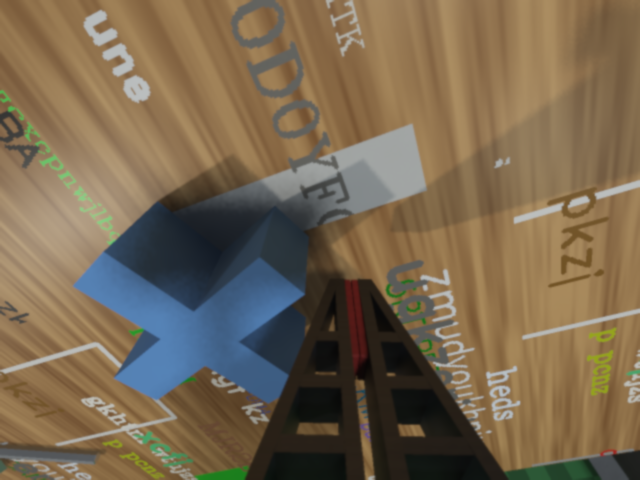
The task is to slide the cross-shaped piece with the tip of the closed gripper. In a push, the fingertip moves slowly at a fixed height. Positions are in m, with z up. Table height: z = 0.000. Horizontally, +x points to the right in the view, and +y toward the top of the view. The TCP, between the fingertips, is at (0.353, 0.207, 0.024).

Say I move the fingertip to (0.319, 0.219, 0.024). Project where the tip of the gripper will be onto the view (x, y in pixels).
(236, 257)

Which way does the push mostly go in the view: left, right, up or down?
left

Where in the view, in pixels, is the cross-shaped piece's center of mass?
(214, 305)

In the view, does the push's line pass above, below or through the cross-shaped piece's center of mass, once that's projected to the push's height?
Above it

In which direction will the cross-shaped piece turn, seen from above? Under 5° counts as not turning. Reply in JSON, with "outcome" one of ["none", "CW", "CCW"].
{"outcome": "CCW"}

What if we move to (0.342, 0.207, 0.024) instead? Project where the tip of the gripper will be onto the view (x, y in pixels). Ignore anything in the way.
(316, 290)

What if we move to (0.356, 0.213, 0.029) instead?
(363, 285)

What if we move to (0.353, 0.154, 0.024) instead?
(343, 395)
